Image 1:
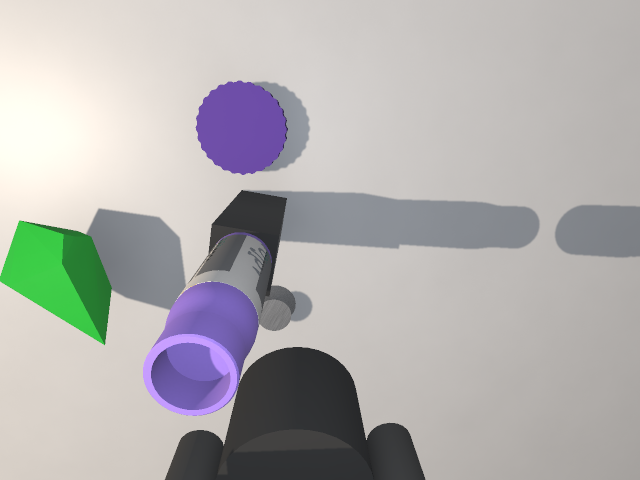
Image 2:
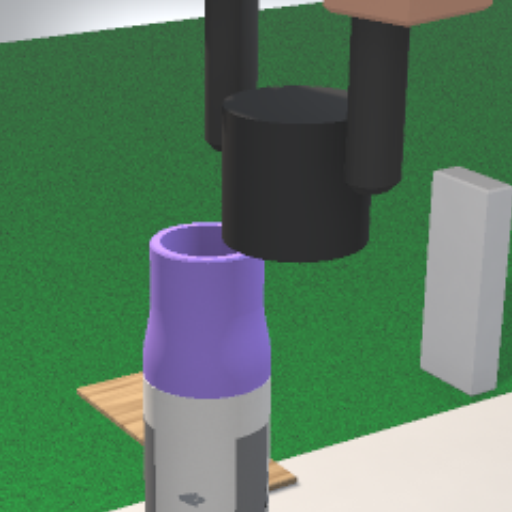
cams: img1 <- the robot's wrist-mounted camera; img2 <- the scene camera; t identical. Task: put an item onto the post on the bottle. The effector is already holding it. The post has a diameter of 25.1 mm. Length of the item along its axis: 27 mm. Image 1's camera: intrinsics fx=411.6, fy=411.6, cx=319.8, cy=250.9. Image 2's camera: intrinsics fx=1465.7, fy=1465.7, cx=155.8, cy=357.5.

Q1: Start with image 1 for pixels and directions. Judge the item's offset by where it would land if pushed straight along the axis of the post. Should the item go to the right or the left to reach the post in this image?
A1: The left
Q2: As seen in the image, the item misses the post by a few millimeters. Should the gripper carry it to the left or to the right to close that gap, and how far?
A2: To the left, 27 mm
